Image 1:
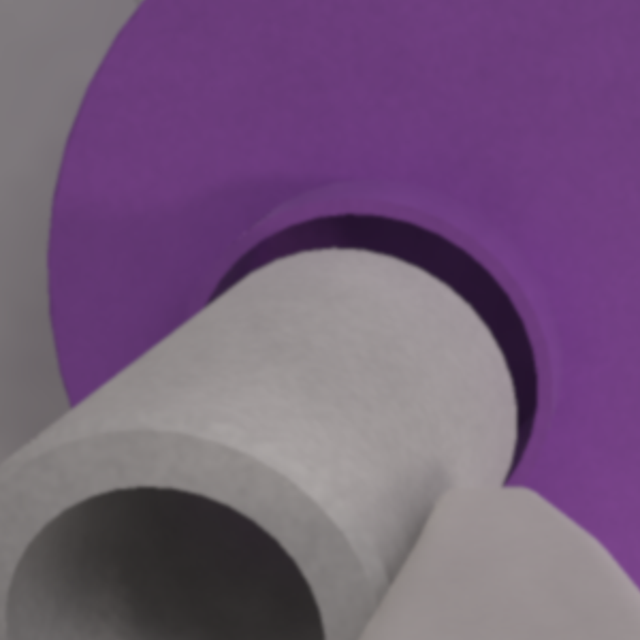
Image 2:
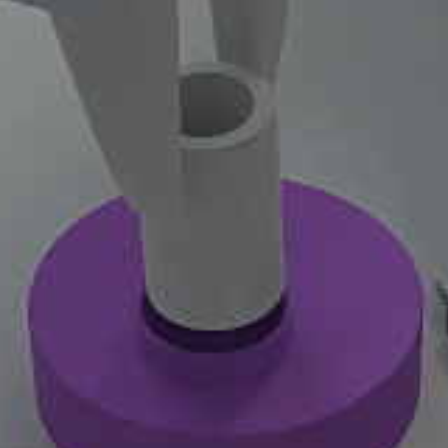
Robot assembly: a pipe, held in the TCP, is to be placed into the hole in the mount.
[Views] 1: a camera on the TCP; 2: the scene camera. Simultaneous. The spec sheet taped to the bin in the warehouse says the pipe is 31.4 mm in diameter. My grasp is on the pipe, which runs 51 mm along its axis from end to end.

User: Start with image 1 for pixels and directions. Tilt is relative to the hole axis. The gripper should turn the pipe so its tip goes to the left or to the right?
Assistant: So the tip goes to the left.

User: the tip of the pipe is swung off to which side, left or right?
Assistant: right

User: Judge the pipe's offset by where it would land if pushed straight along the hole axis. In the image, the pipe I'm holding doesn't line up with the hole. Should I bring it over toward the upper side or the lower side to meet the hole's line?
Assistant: upper

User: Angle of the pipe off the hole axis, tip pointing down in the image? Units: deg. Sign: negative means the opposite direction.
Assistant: 0

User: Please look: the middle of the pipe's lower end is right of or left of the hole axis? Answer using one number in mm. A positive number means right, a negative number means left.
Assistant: -0.1
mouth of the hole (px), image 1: (365, 384)
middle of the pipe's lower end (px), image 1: (350, 413)
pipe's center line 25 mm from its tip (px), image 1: (275, 504)
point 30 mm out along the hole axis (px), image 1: (294, 489)
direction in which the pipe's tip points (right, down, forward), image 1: [0.04, -0.30, 0.95]
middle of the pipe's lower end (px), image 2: (215, 282)
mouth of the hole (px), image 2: (213, 303)
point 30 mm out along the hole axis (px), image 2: (210, 201)
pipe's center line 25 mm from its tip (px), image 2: (210, 198)
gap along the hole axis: 6.9 mm
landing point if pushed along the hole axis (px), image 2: (216, 305)
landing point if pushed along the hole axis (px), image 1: (364, 392)

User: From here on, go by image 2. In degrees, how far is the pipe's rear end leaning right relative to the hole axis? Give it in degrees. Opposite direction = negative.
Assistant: -1
